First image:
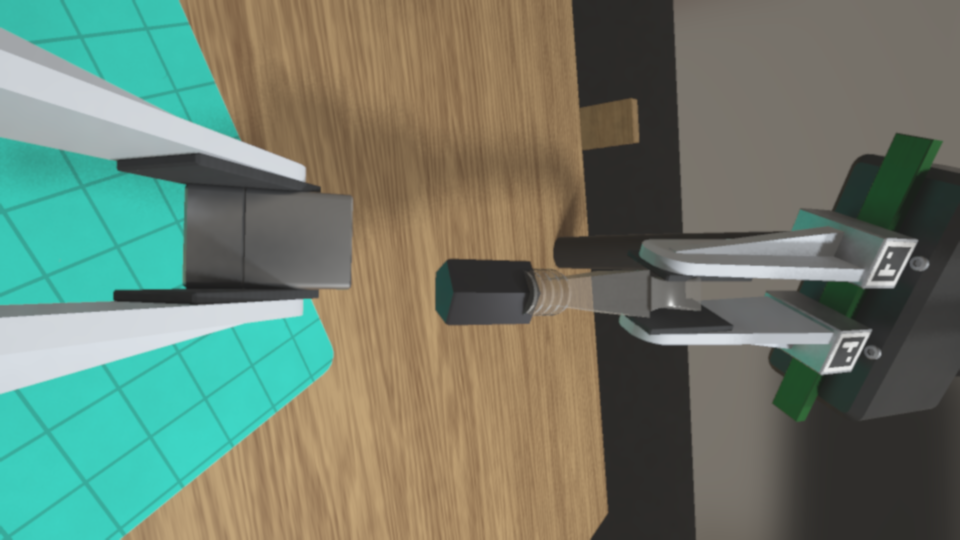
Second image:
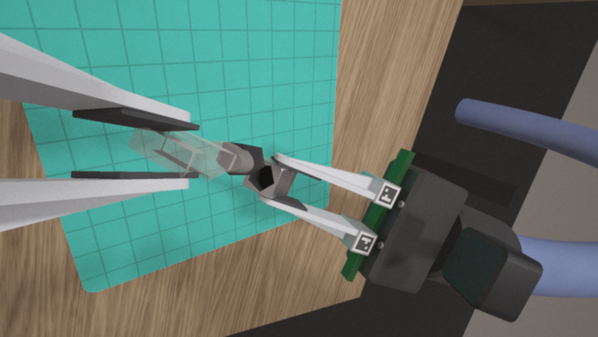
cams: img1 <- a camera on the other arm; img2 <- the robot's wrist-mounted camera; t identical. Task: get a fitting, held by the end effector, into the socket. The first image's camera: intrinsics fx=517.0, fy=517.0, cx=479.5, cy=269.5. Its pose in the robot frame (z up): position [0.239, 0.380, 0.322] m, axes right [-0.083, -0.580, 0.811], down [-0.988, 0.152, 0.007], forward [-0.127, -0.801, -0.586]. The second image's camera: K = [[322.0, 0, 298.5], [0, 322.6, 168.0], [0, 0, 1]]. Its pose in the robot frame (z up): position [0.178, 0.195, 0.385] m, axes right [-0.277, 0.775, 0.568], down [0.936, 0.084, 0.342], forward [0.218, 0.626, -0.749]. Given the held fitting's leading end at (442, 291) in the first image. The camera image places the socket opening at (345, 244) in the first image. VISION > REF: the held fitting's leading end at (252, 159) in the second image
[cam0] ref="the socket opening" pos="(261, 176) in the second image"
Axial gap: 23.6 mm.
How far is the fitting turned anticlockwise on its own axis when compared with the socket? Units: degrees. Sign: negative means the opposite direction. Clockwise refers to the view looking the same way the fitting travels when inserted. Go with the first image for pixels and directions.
0
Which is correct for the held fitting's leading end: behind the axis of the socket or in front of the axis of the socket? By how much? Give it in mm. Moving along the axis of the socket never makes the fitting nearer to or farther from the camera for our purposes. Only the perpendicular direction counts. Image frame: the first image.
In front, 1 mm
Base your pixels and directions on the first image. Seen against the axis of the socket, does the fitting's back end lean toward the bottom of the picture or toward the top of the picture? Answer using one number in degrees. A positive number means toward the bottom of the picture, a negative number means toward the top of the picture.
0
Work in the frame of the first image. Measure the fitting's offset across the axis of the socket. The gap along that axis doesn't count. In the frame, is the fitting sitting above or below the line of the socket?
Below
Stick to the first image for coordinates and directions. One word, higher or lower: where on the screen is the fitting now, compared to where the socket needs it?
lower
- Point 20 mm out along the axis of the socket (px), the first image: (428, 247)
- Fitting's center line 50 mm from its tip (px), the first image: (611, 292)
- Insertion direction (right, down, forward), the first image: [-0.93, -0.02, -0.37]
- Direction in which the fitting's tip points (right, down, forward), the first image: [-0.93, -0.02, -0.37]
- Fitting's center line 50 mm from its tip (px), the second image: (196, 153)
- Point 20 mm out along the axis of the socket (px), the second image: (246, 177)
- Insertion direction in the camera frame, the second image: [0.30, 0.02, 0.95]
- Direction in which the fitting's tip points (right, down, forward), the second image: [0.30, 0.02, 0.95]
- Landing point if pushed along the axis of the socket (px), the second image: (269, 161)
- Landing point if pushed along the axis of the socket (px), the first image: (345, 291)
